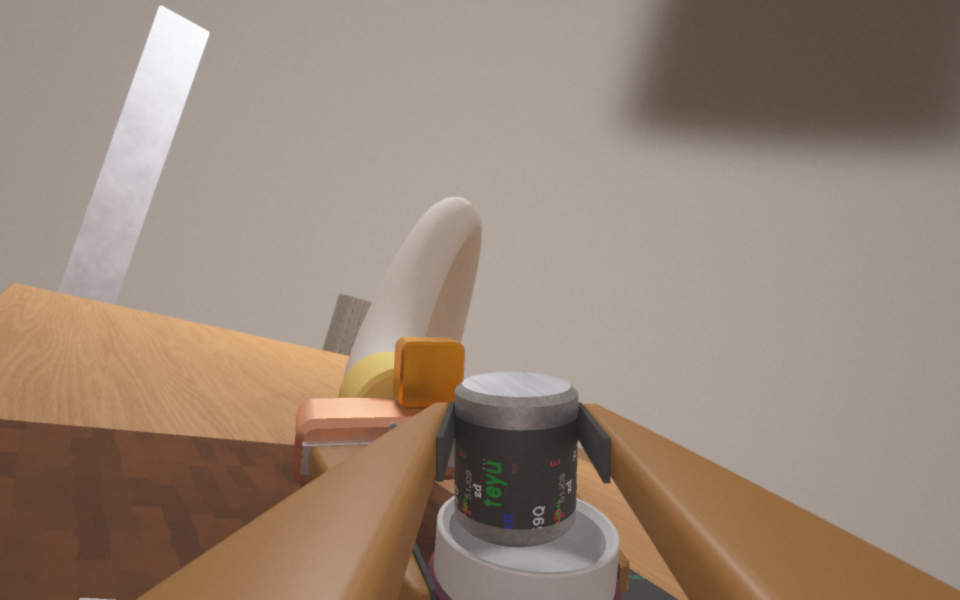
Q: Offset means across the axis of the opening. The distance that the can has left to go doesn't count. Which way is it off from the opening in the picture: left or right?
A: Left
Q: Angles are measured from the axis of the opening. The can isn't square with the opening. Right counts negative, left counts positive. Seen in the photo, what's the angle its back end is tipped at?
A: 4°
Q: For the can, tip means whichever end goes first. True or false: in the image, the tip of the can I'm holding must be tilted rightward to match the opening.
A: False
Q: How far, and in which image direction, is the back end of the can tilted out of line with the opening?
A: 4° to the left
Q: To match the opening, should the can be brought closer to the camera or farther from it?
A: Farther
